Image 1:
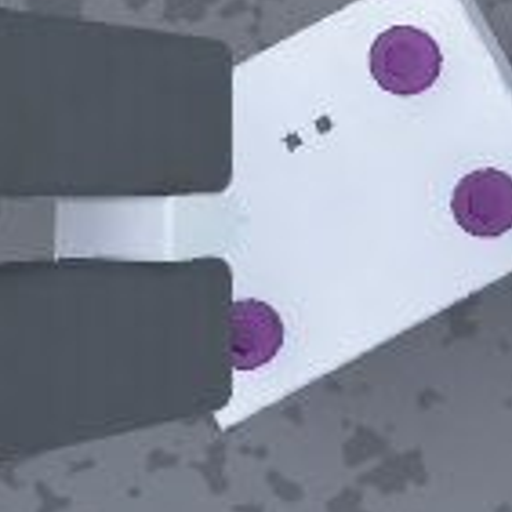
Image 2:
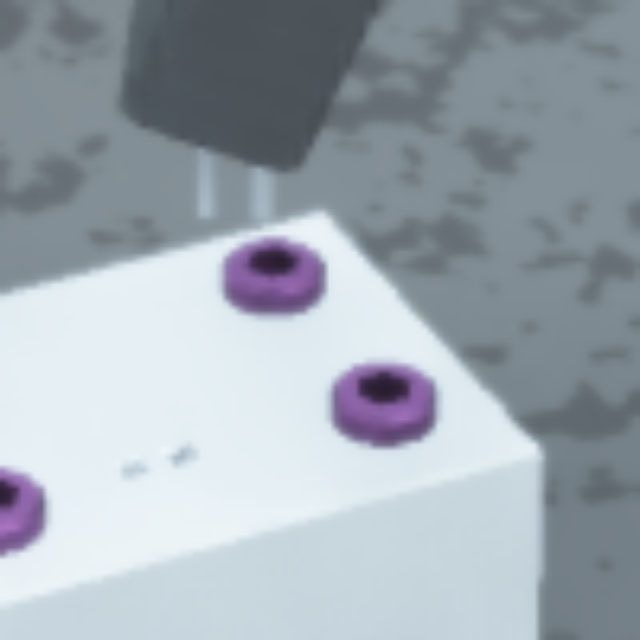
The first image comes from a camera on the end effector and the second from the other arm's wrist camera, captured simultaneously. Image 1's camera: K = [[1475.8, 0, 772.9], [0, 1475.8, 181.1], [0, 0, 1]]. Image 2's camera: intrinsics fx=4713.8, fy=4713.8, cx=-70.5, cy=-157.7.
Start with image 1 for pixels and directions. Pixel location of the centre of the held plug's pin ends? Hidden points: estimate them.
(222, 219)

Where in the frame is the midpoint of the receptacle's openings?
(307, 132)

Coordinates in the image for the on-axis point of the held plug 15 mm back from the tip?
(146, 226)

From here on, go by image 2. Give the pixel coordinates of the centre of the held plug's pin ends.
(235, 214)

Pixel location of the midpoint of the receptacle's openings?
(157, 460)

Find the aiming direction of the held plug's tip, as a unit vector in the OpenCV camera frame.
[0.04, 0.83, 0.55]

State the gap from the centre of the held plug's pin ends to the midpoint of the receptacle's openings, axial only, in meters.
0.0105 m

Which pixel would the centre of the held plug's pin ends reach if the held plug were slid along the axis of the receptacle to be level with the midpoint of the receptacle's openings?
(237, 400)

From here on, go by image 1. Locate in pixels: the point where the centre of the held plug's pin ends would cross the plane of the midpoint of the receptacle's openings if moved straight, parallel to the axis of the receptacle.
(261, 202)

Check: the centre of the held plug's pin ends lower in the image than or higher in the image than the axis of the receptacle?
lower

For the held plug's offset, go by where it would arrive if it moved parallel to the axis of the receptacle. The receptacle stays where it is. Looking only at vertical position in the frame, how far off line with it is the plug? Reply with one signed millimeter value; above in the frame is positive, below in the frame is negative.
-5.1 mm

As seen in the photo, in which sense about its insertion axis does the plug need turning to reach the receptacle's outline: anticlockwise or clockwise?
anticlockwise

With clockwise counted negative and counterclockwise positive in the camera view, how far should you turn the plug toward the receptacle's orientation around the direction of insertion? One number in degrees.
+29°

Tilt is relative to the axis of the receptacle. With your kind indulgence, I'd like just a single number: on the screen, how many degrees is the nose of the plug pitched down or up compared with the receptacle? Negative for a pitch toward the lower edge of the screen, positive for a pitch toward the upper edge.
-6°

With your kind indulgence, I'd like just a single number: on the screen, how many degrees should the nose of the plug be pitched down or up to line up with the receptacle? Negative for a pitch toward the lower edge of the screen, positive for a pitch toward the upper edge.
+6°

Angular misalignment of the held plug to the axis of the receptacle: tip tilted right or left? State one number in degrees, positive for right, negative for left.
0

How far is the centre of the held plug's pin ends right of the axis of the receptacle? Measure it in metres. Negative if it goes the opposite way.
-0.0035

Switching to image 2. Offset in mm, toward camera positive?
-4.8 mm

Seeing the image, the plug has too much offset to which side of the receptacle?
The right

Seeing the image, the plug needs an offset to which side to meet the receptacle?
The left
